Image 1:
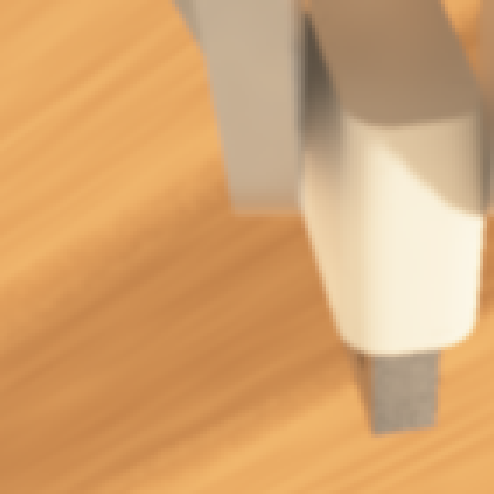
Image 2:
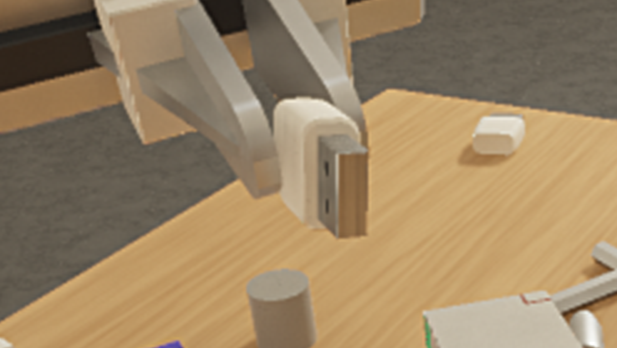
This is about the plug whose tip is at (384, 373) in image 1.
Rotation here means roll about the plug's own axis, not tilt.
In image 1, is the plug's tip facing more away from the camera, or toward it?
away
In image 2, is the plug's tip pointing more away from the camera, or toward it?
toward
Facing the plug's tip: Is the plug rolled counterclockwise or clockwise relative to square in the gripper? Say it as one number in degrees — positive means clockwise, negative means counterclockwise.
12
